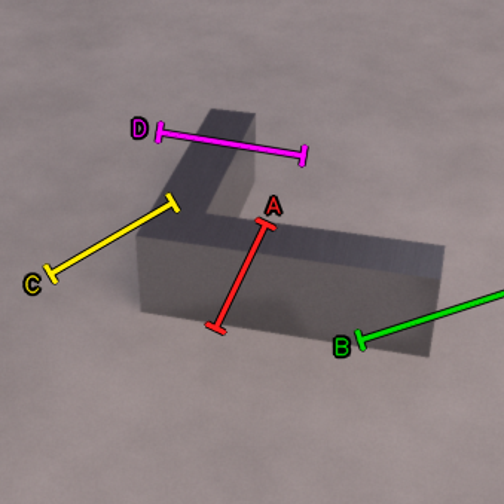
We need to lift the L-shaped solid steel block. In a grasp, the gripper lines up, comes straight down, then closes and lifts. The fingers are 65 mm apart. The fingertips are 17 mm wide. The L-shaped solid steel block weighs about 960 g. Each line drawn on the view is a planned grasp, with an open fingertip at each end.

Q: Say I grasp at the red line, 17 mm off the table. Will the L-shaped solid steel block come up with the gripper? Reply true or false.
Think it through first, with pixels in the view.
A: Open fingertips: [215, 328] and [265, 224]
Way in: clear.
The fingers overlap it by 16 mm from their tips.
Width at the pads: 19 mm
Once gripped, the pads press on it head-on.
Weight: about 960 g
Center of mass: [250, 239], 22 mm horizontally from the middle of where it's gripped
The pads can hold that.
Answer: true
